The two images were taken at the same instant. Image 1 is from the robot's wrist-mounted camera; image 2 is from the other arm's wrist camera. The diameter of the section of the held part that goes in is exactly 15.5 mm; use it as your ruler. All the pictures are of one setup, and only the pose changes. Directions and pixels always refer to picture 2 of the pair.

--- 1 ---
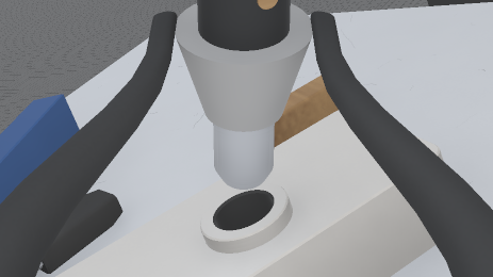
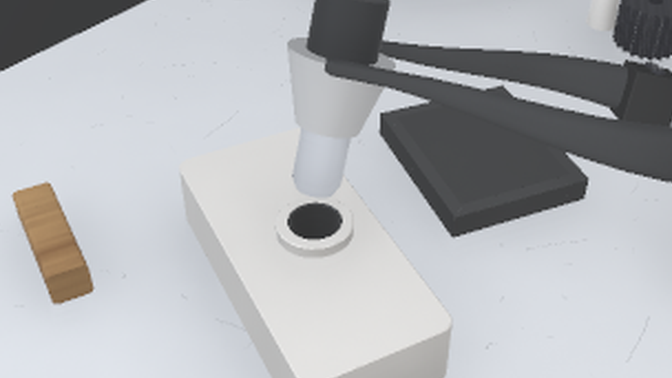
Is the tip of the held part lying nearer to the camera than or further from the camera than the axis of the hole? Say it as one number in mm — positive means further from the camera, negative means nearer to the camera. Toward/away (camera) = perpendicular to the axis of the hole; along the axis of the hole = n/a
3.6
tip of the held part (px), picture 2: x=314, y=189
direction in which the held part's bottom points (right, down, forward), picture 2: [-0.23, 0.92, 0.32]

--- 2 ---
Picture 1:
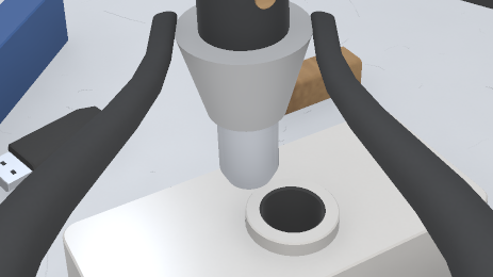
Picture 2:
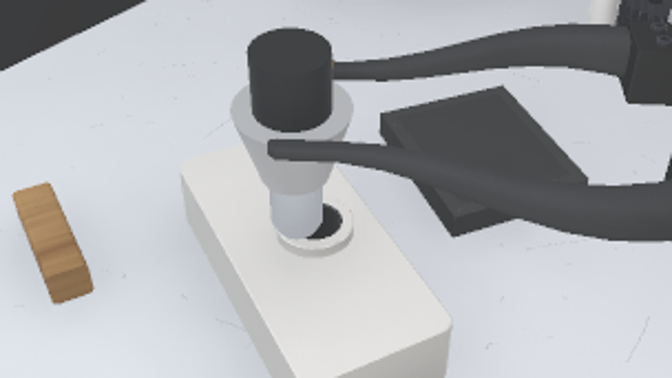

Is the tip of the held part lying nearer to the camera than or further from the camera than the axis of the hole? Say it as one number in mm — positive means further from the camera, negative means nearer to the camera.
-10.6
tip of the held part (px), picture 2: x=297, y=225
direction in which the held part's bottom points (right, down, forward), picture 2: [-0.07, 0.76, 0.65]
